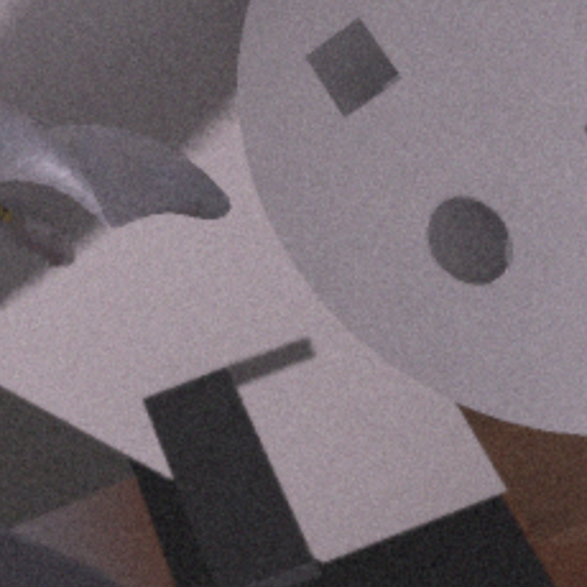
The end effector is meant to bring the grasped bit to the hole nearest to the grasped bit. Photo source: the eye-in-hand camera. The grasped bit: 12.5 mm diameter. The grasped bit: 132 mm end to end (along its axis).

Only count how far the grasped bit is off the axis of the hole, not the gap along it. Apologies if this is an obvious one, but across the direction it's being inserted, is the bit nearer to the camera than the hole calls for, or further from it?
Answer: nearer
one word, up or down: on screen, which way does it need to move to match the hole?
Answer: up
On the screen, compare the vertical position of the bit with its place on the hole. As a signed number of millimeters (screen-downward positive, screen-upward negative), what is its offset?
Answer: +3.4 mm
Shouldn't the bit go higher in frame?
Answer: Yes
